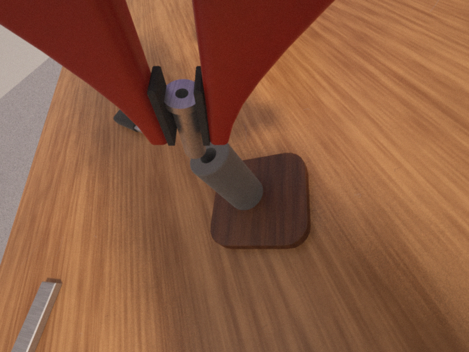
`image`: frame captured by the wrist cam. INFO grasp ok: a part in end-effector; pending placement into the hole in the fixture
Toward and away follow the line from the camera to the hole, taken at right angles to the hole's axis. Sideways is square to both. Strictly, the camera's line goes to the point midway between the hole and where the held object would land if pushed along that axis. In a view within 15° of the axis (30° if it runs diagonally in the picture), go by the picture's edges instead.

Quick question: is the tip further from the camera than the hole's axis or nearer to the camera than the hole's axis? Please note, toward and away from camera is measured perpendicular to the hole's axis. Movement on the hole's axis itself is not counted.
nearer
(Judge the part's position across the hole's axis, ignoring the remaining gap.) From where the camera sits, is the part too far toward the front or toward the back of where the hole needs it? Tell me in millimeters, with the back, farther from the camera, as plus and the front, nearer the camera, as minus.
-8.7 mm
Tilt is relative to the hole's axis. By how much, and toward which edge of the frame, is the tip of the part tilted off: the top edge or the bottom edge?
17.6° toward the bottom edge
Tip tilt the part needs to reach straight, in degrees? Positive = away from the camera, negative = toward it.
-21.2°
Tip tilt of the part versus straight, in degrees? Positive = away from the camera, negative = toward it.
+21.2°
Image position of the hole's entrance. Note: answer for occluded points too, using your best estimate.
[208, 155]
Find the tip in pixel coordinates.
[195, 149]
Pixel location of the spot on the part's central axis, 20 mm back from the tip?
[184, 103]
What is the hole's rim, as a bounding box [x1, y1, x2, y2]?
[200, 147, 216, 163]
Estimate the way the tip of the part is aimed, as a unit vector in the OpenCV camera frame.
[0.00, 0.45, 0.89]
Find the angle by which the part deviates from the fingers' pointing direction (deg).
0.0°
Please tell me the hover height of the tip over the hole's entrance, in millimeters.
13.5 mm
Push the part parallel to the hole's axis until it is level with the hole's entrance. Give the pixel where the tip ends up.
[217, 170]
